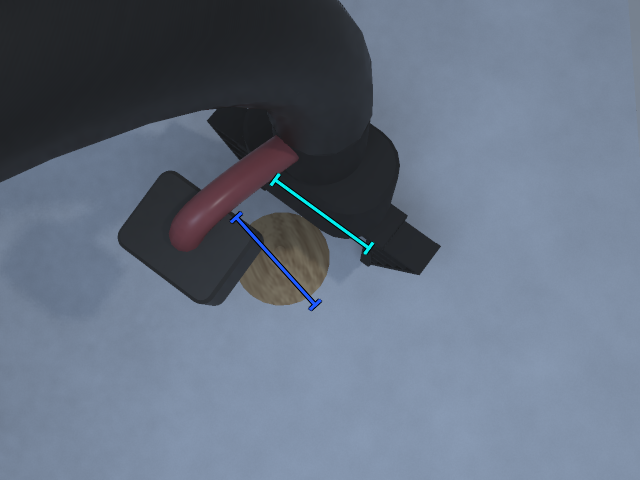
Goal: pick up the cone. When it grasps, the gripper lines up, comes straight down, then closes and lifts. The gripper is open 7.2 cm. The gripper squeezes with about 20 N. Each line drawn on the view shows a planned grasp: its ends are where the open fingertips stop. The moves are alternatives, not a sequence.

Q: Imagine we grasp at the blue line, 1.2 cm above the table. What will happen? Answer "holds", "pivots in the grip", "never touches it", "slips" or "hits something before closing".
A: slips

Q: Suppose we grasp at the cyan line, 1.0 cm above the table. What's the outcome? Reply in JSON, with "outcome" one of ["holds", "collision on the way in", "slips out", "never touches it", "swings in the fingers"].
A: {"outcome": "never touches it"}
